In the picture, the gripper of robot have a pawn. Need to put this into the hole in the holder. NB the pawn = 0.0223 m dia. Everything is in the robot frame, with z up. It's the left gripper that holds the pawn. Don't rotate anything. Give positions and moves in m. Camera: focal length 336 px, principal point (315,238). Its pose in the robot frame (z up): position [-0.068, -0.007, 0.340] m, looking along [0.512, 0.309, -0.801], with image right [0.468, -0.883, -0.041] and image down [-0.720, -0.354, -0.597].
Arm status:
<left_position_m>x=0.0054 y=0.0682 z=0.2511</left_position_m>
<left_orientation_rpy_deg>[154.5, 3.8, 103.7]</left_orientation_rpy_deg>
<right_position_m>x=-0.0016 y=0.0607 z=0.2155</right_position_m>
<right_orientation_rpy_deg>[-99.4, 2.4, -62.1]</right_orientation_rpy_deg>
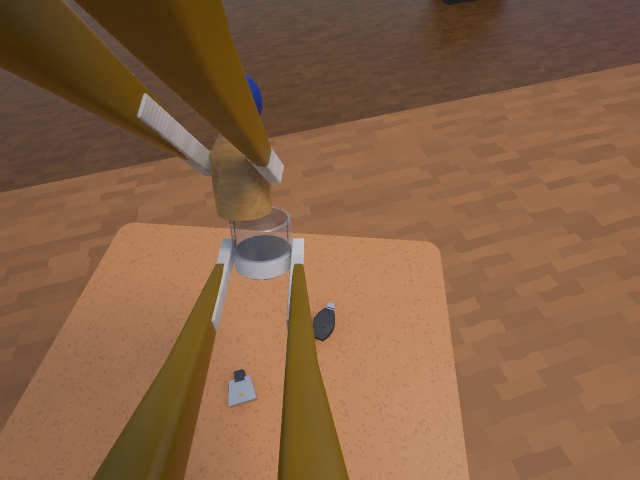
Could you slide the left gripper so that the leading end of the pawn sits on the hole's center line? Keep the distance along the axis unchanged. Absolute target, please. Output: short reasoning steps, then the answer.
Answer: Now at x=0.0054 y=0.0682 z=0.2511
Move by x=0.0052 y=-0.0036 z=-0.0016
x: 0.0054 + 0.0052 = 0.0106
y: 0.0682 - 0.0036 = 0.0646
z: 0.2511 - 0.0016 = 0.2495
Answer: x=0.0106 y=0.0646 z=0.2495
